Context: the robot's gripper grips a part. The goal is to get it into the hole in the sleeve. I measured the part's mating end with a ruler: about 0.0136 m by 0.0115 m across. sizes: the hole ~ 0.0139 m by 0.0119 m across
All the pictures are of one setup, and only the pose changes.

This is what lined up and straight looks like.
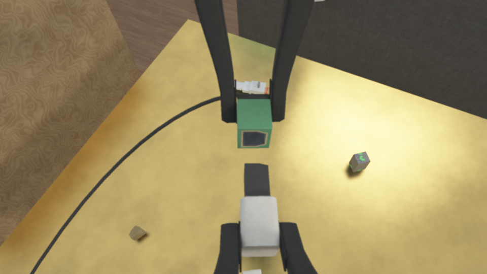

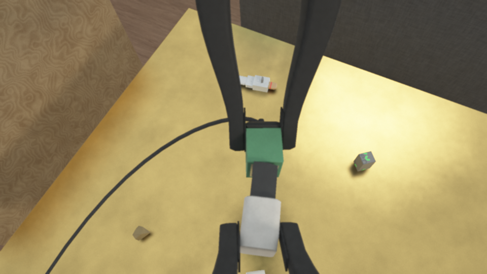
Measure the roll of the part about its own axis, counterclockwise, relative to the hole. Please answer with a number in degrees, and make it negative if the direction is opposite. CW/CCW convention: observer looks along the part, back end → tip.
0
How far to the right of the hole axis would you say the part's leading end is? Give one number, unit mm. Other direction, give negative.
0.5
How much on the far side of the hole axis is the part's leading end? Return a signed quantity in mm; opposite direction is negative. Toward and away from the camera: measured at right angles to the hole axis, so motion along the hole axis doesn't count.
-5.0

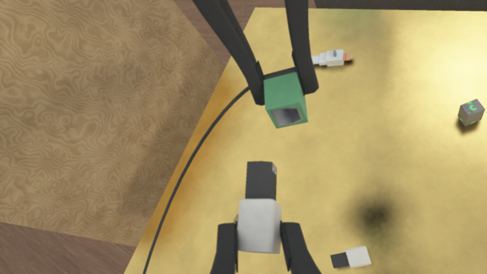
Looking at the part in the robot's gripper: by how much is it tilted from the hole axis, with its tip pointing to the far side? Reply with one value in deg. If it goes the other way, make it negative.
-9
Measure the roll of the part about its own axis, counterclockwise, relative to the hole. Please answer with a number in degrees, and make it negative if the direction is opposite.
-3
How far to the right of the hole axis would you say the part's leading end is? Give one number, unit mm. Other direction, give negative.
-13.5
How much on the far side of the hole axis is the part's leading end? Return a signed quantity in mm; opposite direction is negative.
2.4

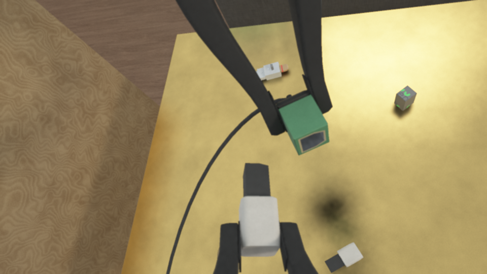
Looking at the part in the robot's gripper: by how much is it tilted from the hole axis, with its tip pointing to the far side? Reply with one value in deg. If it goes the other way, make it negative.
6
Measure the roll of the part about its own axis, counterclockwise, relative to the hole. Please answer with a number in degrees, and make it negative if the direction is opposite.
-21
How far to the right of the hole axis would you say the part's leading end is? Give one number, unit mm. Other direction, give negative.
-31.3

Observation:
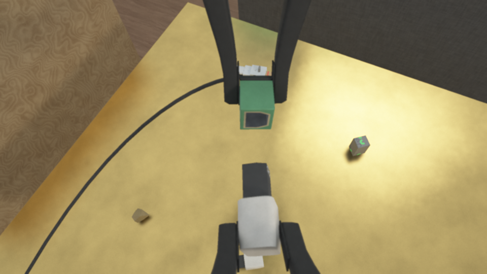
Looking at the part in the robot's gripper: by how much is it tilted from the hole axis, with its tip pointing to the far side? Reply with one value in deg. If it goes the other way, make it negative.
0
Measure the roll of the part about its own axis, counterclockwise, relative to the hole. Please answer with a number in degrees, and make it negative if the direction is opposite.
15
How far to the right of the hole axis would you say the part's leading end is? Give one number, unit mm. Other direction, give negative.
-1.3
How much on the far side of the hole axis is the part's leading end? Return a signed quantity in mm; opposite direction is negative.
1.0

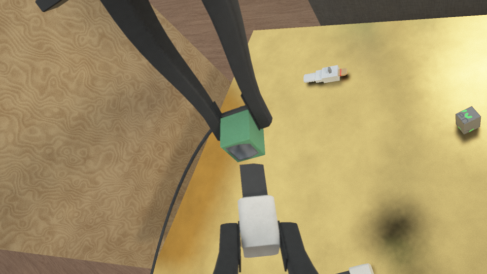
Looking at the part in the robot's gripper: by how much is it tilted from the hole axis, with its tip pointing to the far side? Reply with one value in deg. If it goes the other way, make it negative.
0
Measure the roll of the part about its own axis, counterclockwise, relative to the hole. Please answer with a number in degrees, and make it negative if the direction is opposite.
-25
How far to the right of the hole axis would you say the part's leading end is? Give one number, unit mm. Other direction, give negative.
4.0
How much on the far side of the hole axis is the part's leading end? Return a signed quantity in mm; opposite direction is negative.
-7.5

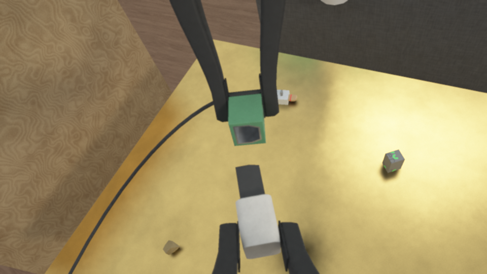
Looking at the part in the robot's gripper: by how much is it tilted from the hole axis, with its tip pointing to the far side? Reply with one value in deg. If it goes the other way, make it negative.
0
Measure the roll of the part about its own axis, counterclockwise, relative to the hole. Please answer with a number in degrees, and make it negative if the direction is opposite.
-2
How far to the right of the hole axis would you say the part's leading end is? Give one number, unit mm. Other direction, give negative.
-0.4
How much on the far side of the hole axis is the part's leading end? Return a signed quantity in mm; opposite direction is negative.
4.4

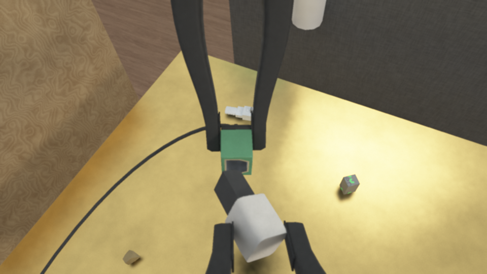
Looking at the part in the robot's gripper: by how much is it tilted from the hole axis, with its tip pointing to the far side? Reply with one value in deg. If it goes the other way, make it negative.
5
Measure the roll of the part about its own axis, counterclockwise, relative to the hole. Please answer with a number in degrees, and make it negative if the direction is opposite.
-24
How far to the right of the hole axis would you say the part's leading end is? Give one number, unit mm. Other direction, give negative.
-4.8
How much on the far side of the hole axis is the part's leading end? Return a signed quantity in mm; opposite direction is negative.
-14.6
